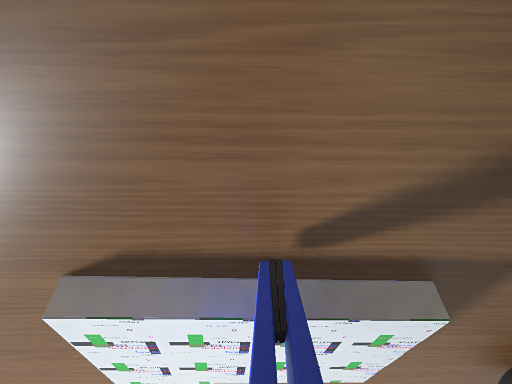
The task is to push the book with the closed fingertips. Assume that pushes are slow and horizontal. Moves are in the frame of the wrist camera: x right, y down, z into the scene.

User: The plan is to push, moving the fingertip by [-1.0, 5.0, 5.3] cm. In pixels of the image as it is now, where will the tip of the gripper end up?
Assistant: [253, 327]

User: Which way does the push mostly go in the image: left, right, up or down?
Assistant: down

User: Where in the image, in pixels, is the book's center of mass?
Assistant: [247, 341]

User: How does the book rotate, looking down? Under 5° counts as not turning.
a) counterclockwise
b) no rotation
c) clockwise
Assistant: b
